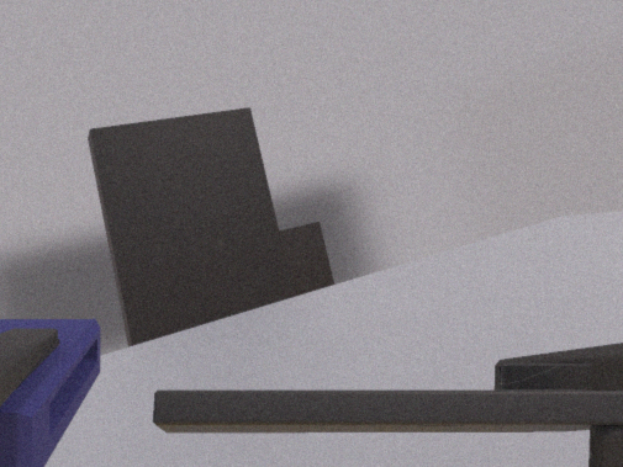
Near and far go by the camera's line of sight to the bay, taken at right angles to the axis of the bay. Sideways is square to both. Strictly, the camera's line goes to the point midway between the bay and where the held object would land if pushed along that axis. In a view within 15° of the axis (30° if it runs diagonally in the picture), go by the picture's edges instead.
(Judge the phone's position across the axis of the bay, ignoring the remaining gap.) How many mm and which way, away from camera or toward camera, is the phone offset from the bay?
4 mm toward the camera.
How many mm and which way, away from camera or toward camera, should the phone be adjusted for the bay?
4 mm away from the camera.
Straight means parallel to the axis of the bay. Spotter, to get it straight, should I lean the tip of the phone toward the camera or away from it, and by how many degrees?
Away from the camera, 1.9°
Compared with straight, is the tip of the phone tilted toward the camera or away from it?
The tip is tilted 1.9° toward the camera.
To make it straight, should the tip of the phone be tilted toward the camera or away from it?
The tip should be tilted 1.9° away from the camera.
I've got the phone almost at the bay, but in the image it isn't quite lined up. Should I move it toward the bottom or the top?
top
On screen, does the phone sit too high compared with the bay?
No
